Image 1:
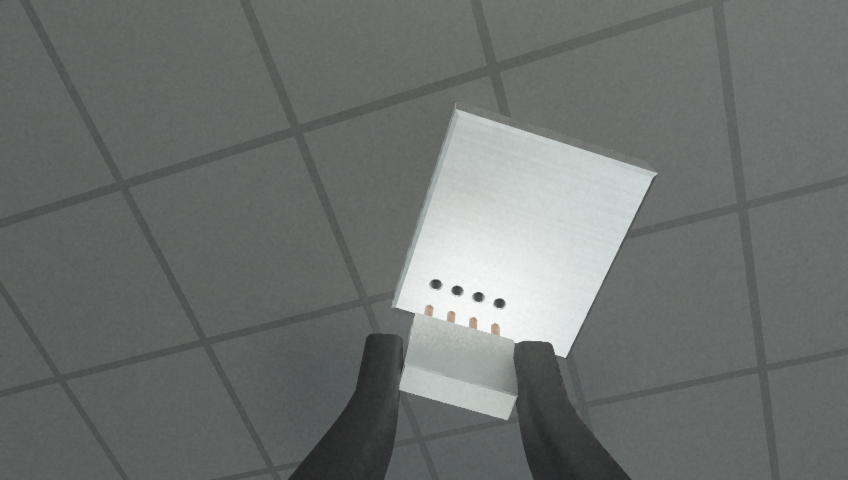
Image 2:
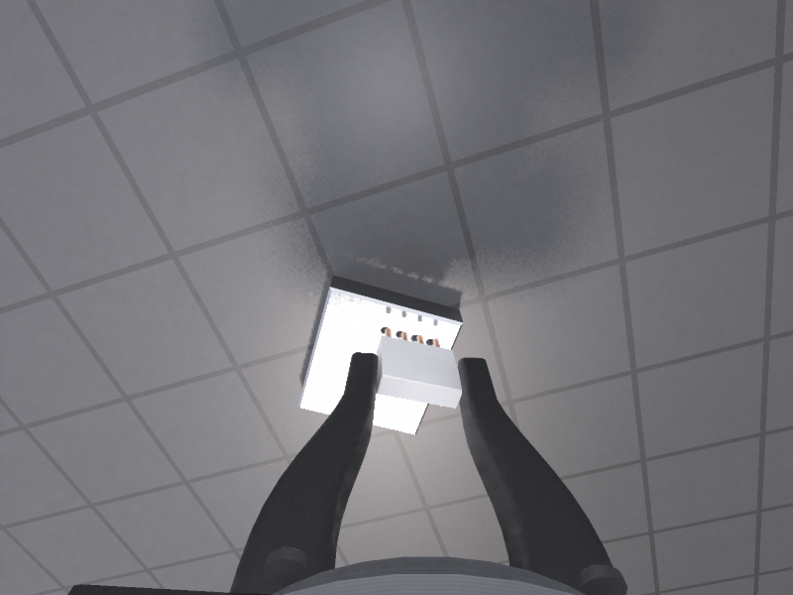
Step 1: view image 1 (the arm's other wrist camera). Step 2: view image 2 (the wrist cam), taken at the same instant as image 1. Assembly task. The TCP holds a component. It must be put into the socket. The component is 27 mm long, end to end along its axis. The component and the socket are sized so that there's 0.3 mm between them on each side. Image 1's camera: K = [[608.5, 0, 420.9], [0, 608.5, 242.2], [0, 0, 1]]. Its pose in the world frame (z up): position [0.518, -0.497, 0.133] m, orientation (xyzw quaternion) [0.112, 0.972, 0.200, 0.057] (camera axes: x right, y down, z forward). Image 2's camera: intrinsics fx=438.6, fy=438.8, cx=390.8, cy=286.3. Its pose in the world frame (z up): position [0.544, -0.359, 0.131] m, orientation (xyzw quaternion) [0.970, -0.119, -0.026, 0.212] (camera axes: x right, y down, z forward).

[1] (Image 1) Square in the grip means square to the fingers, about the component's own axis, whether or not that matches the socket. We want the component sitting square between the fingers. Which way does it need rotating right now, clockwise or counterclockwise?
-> It needs rotating counterclockwise, by 13°.
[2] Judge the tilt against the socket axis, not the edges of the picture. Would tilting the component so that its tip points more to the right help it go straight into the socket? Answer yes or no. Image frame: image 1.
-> no
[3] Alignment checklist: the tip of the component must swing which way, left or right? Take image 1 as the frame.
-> left
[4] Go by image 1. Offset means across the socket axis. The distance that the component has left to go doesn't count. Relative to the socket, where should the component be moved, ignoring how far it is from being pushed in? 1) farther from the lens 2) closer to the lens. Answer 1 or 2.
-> 2
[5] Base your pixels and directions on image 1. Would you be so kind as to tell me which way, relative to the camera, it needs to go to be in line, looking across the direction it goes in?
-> Toward the camera
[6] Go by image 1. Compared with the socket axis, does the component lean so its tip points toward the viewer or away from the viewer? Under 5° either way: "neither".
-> neither
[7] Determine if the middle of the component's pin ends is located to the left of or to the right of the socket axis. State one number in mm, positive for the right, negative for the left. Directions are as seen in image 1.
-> -1.2
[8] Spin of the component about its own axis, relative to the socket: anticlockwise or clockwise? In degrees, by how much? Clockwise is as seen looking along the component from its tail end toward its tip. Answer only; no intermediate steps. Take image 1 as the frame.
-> 2° anticlockwise
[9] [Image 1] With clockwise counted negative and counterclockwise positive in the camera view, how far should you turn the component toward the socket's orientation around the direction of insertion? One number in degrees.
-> -2°
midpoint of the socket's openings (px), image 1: [467, 294]
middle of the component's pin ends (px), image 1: [462, 317]
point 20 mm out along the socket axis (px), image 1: [468, 342]
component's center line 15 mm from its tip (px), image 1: [459, 355]
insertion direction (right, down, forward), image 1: [0.07, -0.40, 0.91]
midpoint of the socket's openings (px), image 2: [407, 336]
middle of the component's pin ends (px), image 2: [412, 336]
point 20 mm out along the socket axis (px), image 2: [410, 374]
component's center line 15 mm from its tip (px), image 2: [416, 364]
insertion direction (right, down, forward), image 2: [0.00, -0.42, 0.91]
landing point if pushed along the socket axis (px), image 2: [411, 328]
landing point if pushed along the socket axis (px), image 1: [462, 306]
